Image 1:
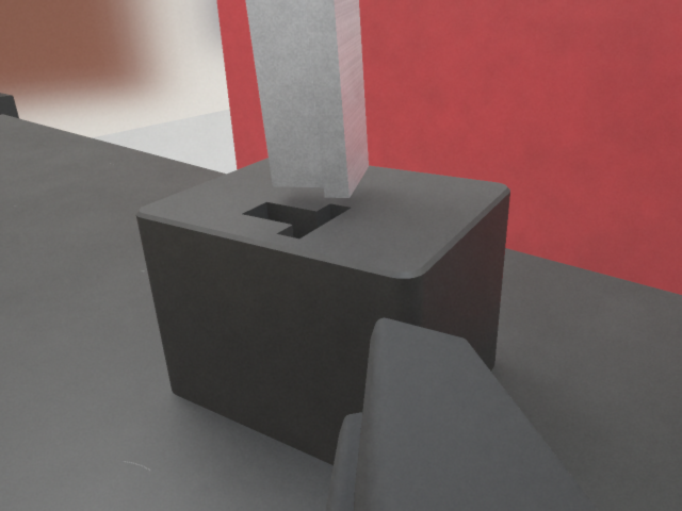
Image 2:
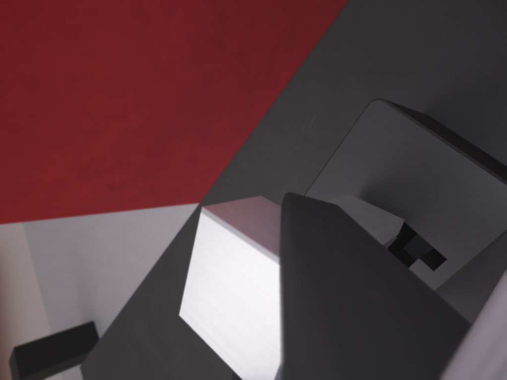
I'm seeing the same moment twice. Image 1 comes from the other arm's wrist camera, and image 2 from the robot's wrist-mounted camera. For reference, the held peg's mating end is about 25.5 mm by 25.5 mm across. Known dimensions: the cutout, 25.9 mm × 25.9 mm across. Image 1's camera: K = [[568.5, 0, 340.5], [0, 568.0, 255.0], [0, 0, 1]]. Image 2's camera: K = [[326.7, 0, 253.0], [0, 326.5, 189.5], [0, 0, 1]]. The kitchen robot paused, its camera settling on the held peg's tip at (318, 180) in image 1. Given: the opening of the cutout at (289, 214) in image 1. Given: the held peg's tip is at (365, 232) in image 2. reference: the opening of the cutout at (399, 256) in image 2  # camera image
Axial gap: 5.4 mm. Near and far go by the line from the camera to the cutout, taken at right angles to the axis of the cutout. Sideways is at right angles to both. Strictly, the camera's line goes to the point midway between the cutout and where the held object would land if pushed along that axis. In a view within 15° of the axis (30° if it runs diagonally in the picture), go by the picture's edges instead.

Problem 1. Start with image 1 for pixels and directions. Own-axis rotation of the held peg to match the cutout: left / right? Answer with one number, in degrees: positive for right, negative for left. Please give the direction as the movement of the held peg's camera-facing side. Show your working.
Across its tip, its midline runs from (279, 179) to (359, 181)
Matched to the cutout, that would run from (284, 175) to (354, 186)
So it's rolled about 17° right
Final answer: -17
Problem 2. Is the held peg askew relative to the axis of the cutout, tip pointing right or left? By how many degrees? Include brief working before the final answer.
Tip at (318, 180)
30 mm back along its center line: (308, 78)
If it were straight, that would be at (312, 77)
The difference has a component of 4.9 px left
At about 3.59 px/mm, that's 4.9 / 3.59 = 1.4 mm
Its rear end leans asin(1.4 / 30) = 3° that way, so its tip points right
Final answer: right, 3°
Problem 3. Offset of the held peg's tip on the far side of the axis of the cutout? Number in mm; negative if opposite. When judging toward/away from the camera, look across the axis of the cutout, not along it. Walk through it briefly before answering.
Image 1: tip at (318, 180), cutout at (289, 214)
Image 2: tip at (365, 232), cutout at (399, 256)
Let g be the gap along the axis, d the offset away from image 1's camera, and s the offset to the right in image 1
s ≈ 9.2 mm
In image 1 it looks 9.6 mm out along the axis: 0.94 g + 0.35 d - 0.01 s = 9.6
In image 2 it looks -15.7 mm across the axis (down is positive): -0.65 d - 0.76 s = -15.7
Solving: g = 5.3 mm, d = 13.4 mm
Final answer: 13.4
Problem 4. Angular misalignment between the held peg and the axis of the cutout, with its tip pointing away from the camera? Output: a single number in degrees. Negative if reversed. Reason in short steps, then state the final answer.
If it were straight, the held peg would be seen about 73° from end-on
It's seen about 70° from end-on
Its rear end leans 73 - 70 = 3° toward the camera, so its tip points away from the camera
Final answer: 3
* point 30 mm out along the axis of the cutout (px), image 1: (280, 107)
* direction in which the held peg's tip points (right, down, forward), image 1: [0.08, 0.88, 0.47]
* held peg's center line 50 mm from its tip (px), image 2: (307, 262)
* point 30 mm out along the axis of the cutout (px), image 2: (369, 272)
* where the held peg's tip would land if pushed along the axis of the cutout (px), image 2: (370, 230)
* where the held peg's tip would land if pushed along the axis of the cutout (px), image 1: (319, 197)
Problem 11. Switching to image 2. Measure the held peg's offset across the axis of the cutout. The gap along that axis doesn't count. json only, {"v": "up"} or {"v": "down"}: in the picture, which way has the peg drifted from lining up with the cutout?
{"v": "up"}
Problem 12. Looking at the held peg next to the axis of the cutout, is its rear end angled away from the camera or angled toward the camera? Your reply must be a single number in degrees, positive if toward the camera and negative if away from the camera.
1
